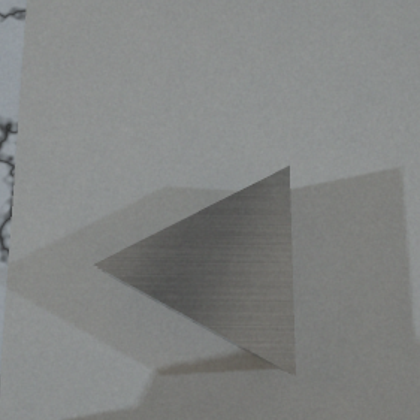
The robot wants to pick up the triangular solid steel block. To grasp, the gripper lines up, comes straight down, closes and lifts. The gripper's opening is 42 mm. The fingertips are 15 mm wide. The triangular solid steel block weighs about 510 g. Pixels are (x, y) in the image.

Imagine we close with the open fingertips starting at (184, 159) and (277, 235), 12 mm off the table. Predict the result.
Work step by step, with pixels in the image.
Way in: a finger hits the triangular solid steel block at (291, 221).
Answer: A finger hits the triangular solid steel block on the way in.
